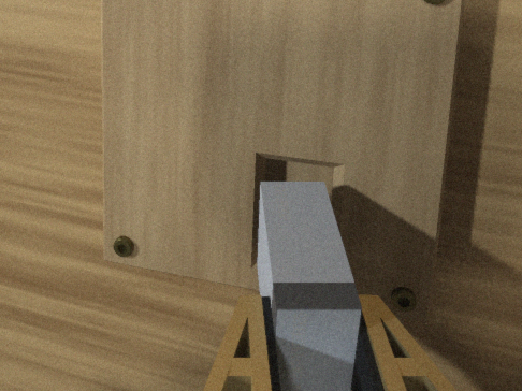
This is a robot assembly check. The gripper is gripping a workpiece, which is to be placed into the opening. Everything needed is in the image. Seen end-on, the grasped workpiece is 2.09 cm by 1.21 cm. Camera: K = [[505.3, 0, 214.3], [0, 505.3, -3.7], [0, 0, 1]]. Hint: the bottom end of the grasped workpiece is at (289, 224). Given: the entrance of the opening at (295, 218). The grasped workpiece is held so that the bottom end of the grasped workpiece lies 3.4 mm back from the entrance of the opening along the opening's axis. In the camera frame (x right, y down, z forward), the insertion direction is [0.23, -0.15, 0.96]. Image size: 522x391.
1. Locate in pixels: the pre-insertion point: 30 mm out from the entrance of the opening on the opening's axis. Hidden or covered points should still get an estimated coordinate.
(279, 337)
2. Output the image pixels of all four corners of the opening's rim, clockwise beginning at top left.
(264, 162), (334, 171), (326, 274), (260, 262)
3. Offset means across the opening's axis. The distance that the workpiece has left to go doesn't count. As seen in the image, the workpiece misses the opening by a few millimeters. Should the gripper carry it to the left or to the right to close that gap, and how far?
To the right, 1.1 mm
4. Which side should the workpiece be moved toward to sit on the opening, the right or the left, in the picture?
right
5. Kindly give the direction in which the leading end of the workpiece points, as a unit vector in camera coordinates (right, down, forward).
[0.00, -0.34, 0.94]
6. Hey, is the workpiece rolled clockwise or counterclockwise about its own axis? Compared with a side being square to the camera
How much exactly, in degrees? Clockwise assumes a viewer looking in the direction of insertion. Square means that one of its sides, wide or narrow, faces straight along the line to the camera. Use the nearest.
clockwise, 11°
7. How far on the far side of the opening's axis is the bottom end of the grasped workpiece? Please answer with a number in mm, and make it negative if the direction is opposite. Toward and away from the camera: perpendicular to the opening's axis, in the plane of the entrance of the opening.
-0.6
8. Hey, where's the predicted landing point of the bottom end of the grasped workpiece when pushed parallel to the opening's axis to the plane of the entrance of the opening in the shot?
(290, 214)
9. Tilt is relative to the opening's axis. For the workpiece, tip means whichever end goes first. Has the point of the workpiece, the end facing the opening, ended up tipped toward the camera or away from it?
Toward the camera
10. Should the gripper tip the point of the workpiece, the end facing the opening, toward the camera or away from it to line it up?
Away from it
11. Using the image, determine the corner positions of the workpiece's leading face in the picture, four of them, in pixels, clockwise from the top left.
(260, 181), (324, 181), (316, 265), (257, 265)
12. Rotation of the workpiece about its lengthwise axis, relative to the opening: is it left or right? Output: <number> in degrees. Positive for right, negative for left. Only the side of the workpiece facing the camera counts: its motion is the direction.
0
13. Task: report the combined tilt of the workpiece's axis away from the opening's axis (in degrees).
17°
